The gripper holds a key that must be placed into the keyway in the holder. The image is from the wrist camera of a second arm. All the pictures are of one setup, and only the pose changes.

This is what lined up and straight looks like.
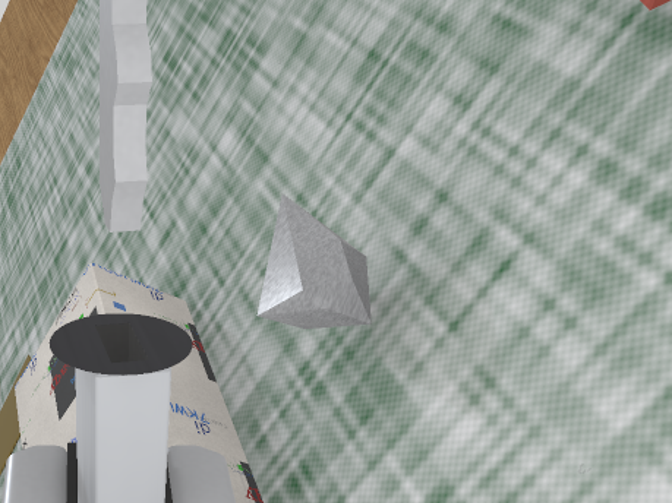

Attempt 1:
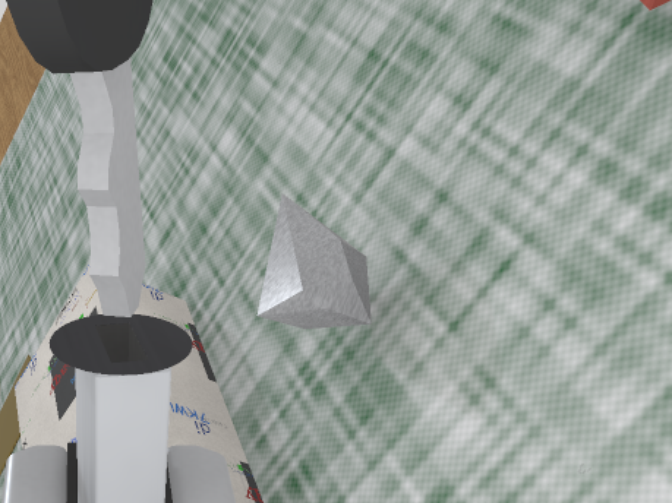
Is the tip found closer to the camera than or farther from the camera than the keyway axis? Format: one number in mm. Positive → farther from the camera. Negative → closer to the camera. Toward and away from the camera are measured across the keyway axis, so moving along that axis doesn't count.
-0.4

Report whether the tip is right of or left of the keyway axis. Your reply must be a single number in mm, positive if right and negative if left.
0.0

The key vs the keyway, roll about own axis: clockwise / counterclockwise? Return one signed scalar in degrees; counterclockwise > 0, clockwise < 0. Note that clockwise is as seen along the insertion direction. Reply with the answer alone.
-31.6

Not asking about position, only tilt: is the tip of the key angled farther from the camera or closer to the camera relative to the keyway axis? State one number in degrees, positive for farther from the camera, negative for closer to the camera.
+1.6

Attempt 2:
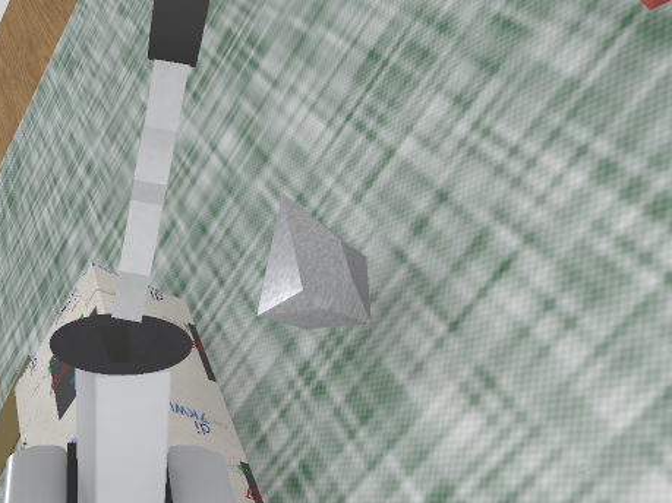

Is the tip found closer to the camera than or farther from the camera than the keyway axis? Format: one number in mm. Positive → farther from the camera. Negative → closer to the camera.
-2.3

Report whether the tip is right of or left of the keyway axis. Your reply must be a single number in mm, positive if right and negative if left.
+0.6

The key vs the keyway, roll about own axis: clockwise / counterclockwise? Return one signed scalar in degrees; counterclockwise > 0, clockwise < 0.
-16.6

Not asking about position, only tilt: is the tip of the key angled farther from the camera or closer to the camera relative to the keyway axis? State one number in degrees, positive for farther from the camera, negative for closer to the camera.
-4.5

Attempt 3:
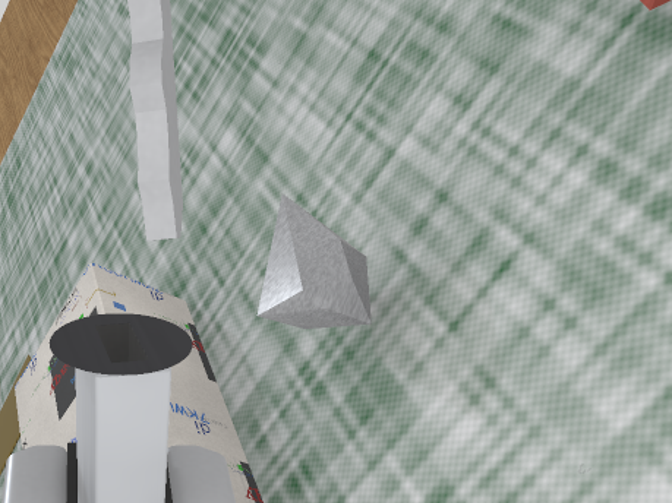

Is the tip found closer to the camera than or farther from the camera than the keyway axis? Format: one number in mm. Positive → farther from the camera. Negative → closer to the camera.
+1.1

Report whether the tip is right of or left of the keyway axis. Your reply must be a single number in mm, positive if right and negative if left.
+3.7

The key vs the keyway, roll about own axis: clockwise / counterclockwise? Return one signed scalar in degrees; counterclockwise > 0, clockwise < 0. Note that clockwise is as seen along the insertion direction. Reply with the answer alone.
-23.8

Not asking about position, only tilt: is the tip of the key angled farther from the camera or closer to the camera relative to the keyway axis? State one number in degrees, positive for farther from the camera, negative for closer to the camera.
-19.5

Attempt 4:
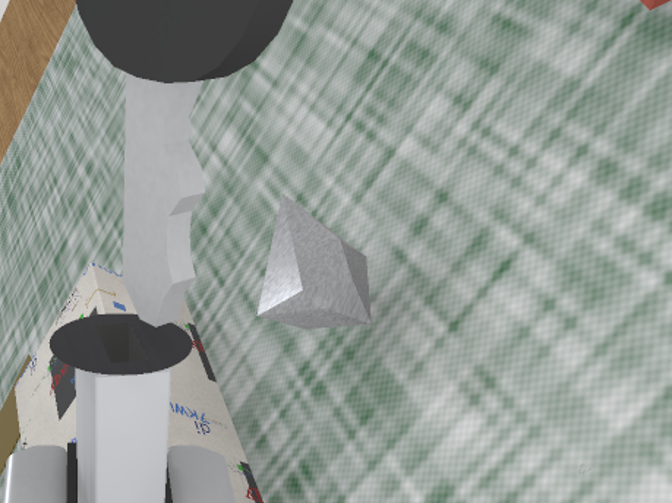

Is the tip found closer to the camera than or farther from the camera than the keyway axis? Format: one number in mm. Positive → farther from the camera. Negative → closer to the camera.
+0.8

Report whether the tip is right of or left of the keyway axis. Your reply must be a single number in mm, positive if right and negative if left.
+3.6

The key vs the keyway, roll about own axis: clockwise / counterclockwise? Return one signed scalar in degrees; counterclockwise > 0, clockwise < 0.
+26.6

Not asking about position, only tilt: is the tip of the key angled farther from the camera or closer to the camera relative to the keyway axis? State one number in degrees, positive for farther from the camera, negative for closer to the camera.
0.0

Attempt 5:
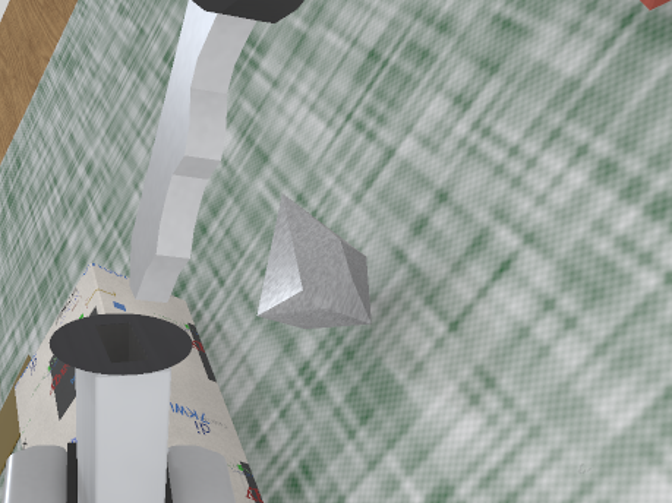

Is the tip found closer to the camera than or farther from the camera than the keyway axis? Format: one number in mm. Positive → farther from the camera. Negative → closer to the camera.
-9.1

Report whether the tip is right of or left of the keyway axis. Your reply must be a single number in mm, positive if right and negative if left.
+2.3

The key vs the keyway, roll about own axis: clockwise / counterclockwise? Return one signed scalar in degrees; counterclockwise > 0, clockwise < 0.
0.0

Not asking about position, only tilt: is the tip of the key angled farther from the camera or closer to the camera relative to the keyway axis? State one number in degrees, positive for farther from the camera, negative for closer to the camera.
+3.6

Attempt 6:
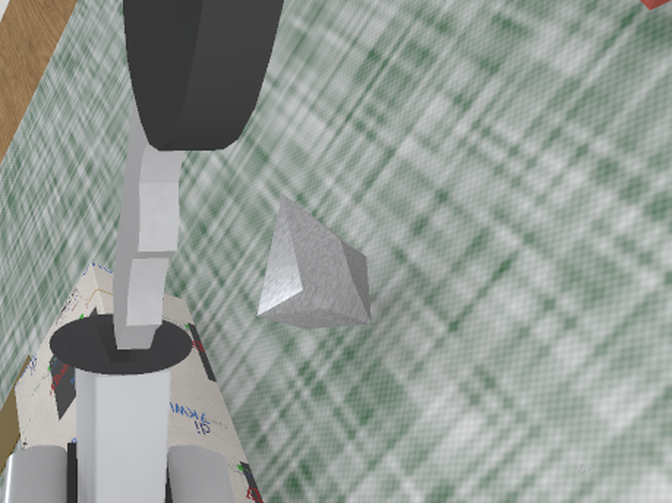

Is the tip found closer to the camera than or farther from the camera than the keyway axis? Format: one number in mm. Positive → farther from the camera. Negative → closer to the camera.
-9.3

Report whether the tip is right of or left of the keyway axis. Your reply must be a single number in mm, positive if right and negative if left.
+1.0

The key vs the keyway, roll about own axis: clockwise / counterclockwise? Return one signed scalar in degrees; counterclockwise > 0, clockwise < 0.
-3.1

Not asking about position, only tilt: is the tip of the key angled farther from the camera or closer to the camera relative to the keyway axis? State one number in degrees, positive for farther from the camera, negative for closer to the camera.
+20.9

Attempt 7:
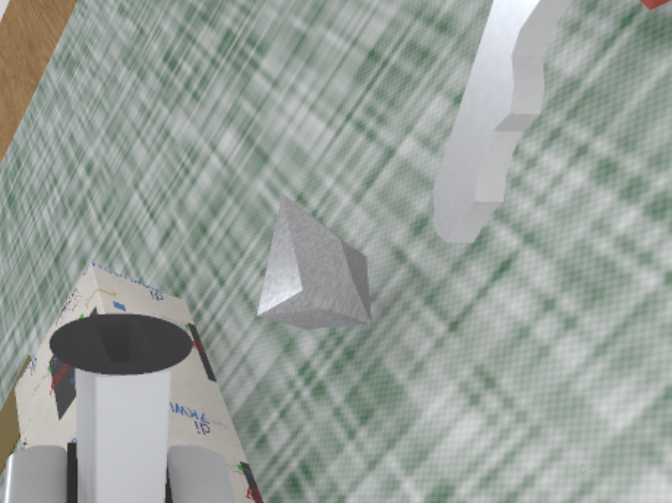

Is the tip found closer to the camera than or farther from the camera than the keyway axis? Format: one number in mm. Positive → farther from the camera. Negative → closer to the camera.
+11.8

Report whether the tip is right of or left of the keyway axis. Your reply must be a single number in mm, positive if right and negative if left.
+29.7

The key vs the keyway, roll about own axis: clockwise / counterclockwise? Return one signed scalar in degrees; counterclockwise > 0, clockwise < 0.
-2.7

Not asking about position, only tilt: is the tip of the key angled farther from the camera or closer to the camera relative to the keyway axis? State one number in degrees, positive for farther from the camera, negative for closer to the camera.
+5.1
